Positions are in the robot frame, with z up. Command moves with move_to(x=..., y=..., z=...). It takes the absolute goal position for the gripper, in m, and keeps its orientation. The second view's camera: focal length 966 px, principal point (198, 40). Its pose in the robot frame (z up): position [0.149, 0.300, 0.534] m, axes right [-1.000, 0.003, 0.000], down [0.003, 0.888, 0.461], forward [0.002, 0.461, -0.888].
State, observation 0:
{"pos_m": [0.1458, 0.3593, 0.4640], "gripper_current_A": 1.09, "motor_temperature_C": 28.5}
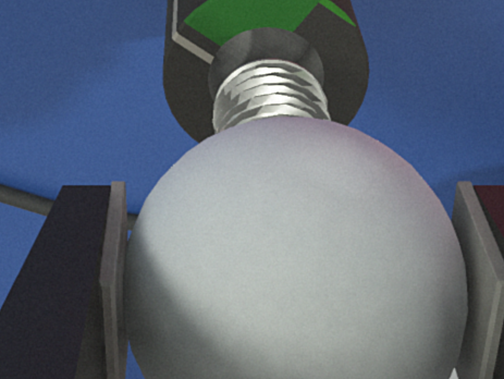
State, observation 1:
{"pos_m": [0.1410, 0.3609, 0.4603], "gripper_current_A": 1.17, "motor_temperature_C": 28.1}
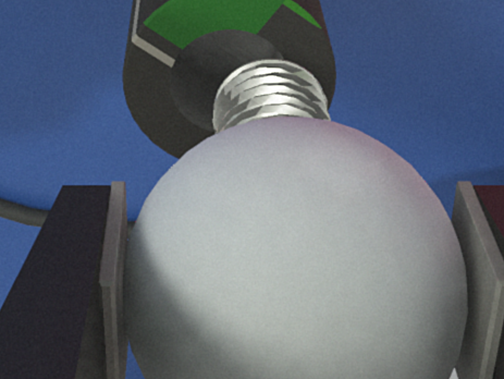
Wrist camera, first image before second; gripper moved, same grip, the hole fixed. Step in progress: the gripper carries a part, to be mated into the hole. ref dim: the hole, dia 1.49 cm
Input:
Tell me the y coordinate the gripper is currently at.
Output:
0.3609
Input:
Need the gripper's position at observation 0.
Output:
[0.1458, 0.3593, 0.4640]
